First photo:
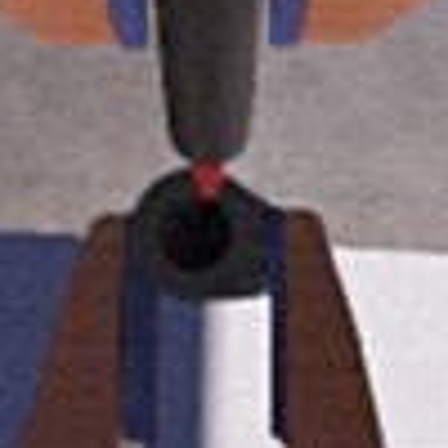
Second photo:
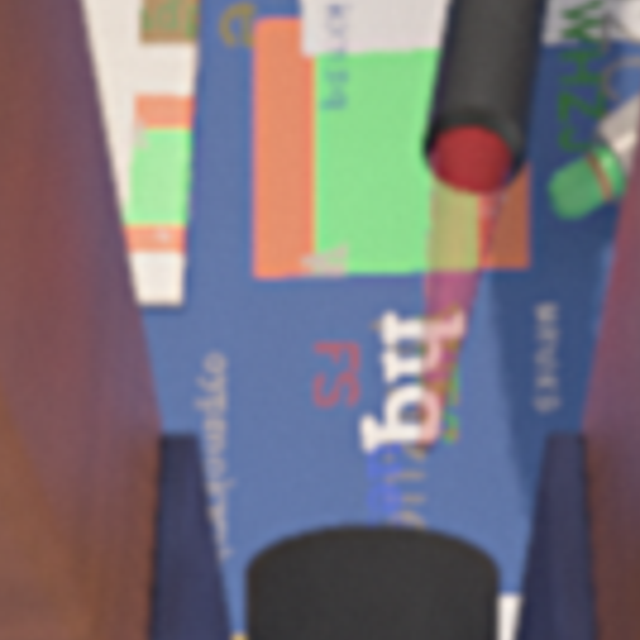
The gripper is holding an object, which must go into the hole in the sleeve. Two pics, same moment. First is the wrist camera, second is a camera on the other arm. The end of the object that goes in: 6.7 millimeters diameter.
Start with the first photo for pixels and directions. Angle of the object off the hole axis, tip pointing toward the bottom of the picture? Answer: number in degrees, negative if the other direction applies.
9.3
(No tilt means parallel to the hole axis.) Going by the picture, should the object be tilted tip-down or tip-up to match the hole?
tip-up
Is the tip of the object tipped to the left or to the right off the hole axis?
left
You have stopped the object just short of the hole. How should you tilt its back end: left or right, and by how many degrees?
Left, 8.4°
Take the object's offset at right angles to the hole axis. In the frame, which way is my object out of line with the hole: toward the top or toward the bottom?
top
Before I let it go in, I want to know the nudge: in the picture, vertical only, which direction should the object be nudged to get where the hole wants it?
Down
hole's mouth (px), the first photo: x=194, y=233
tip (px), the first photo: x=209, y=193
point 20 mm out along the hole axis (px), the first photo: x=168, y=225
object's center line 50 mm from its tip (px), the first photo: x=208, y=67
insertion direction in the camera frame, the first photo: [0.17, 0.18, 0.97]
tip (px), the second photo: x=424, y=447
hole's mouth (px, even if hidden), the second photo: x=372, y=578
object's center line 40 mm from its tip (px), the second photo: x=487, y=66
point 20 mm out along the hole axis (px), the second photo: x=372, y=328
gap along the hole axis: 12.7 mm
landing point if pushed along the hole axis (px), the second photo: x=425, y=601
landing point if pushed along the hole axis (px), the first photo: x=222, y=199
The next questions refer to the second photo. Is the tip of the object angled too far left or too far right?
Too far left
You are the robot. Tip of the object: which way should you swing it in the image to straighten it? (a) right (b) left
a
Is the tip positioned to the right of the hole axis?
yes
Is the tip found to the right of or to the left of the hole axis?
right
